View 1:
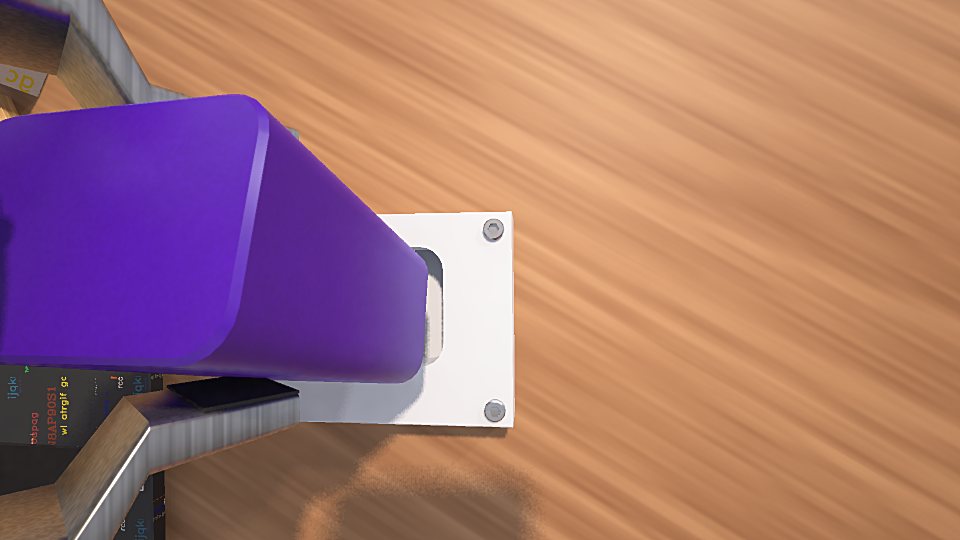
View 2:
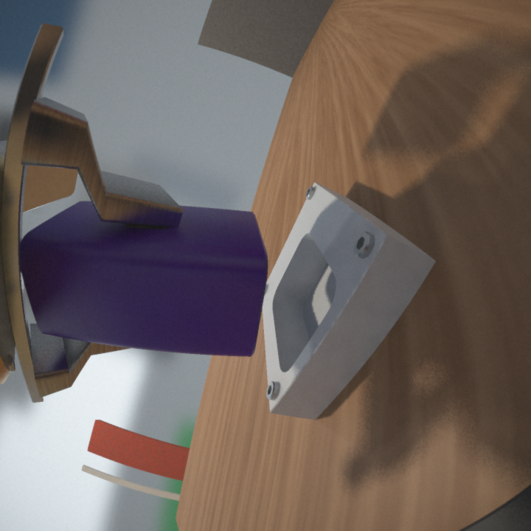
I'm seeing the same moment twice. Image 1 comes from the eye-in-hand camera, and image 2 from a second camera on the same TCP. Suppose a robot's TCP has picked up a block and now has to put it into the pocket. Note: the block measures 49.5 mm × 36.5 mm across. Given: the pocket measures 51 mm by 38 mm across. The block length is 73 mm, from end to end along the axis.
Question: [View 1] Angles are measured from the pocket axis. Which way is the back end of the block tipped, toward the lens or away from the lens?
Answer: Away from the lens

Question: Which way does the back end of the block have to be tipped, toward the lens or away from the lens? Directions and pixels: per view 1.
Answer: Toward the lens

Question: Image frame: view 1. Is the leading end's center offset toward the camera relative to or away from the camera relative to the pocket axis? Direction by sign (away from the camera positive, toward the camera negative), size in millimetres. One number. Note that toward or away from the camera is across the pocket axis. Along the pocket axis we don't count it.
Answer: 0.4
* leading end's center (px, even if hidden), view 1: [342, 315]
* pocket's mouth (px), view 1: [365, 306]
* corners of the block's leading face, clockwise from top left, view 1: [275, 259], [427, 255], [419, 381], [257, 376]
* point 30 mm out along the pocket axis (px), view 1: [323, 314]
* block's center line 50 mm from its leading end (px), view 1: [211, 268]
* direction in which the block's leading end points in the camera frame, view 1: [0.18, 0.26, 0.95]
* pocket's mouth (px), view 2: [296, 295]
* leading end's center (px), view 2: [253, 277]
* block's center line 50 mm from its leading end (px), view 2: [113, 266]
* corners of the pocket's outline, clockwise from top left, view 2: [306, 228], [342, 288], [281, 381], [271, 299]
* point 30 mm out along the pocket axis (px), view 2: [218, 268]
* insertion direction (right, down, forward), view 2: [0.92, 0.33, 0.22]
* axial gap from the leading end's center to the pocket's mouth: 17.7 mm
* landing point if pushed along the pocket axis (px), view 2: [298, 292]
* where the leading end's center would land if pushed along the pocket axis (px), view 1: [364, 310]

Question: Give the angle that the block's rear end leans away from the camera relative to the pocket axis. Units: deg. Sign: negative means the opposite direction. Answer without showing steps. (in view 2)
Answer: 2.5

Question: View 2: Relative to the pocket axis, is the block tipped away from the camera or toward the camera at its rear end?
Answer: away
